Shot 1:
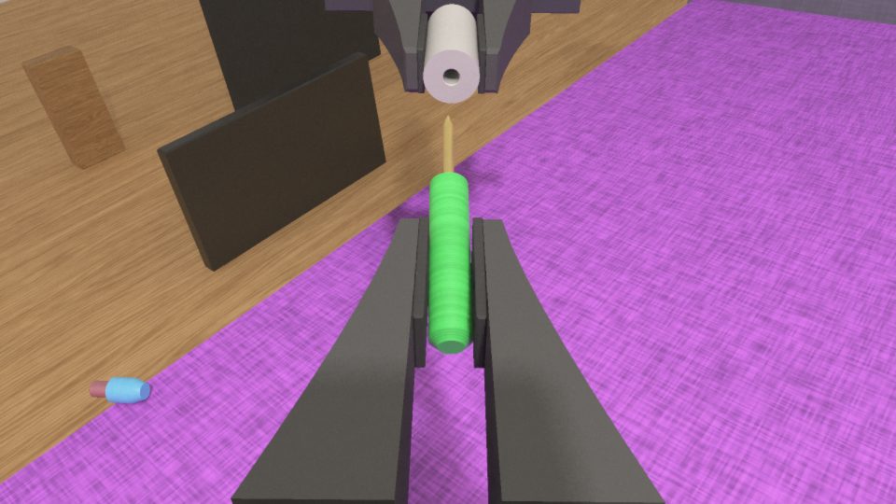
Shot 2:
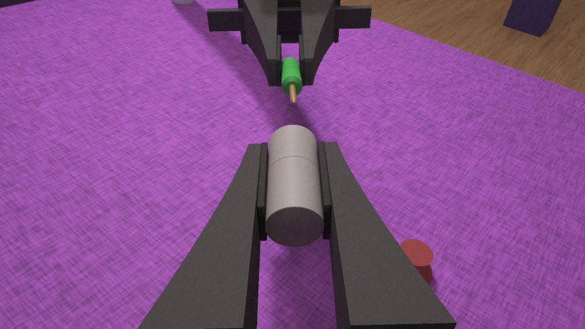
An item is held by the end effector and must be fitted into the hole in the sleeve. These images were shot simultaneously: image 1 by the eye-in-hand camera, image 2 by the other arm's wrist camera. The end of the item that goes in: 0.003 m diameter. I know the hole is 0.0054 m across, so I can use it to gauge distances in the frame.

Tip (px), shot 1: (447, 115)
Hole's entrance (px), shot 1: (451, 77)
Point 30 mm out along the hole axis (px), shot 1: (450, 120)
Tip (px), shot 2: (293, 102)
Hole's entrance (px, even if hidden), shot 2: (292, 144)
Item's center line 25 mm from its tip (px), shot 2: (292, 87)
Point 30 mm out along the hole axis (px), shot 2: (291, 103)
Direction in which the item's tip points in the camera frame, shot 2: [0.03, 0.43, -0.90]
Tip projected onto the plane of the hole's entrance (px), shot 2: (295, 142)
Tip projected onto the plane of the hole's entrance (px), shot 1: (448, 74)
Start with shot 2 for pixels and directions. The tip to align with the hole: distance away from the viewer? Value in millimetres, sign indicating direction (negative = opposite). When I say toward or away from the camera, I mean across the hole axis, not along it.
1
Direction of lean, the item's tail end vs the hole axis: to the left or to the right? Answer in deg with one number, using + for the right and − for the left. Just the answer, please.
-1
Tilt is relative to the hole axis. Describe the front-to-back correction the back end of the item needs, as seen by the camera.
Leaning toward the camera
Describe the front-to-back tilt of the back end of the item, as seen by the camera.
Leaning away from the camera
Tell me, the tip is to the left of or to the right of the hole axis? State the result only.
Right
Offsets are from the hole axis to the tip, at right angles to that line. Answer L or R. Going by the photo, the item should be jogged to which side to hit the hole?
L
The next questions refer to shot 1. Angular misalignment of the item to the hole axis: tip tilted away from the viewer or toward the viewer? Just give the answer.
Toward
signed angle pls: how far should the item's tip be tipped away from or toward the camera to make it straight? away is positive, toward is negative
+14°
